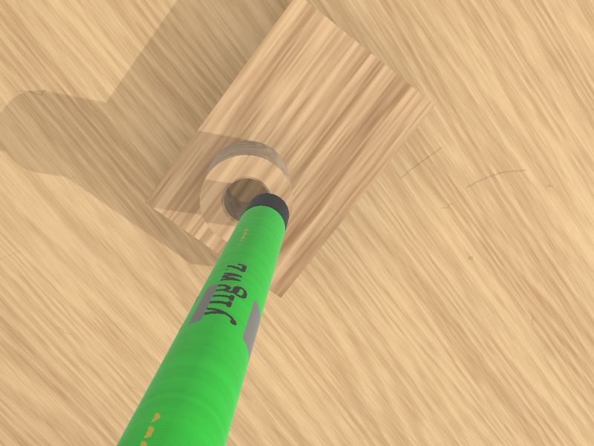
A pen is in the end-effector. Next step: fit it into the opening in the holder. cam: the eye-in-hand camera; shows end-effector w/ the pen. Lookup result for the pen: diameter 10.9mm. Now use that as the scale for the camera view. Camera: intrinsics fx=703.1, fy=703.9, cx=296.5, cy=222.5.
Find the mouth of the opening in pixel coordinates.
[246, 201]
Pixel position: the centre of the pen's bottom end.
[267, 213]
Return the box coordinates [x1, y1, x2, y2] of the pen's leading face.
[250, 196, 285, 230]
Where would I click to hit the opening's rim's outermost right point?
[269, 200]
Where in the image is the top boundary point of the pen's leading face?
[267, 196]
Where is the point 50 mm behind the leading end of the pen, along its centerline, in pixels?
[240, 280]
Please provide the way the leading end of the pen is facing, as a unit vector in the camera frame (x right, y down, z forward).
[0.06, -0.26, 0.96]
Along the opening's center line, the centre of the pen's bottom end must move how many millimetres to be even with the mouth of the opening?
Can't tell exactly from nearly end-on: roughly 0 to 9 mm. A side view would help.
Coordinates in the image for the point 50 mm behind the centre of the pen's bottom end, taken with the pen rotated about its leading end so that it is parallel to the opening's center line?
[268, 280]
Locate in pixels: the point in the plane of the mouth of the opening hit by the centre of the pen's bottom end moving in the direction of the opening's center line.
[267, 210]
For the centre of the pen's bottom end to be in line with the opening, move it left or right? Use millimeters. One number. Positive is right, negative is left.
-5.4
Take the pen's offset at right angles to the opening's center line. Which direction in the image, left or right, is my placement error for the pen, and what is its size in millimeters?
Right, 5.4 mm
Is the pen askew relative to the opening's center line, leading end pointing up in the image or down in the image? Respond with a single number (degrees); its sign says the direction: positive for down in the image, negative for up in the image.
0
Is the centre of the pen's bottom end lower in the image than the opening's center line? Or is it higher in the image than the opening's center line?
lower
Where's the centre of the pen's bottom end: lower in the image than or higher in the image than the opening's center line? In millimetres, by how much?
lower, 2.5 mm
